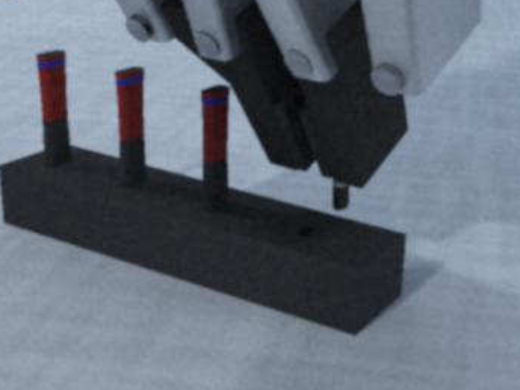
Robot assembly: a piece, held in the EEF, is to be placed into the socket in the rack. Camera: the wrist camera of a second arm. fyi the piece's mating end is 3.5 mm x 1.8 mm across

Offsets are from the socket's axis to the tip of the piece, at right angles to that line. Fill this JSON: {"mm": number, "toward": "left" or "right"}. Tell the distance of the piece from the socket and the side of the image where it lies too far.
{"mm": 6.0, "toward": "right"}
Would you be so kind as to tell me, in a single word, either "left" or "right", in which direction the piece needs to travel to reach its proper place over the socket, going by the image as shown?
left
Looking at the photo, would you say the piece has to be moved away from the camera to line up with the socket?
No
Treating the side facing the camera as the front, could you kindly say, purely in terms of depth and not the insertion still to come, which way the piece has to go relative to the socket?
Toward the front
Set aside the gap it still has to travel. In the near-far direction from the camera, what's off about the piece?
It's too far from the camera.
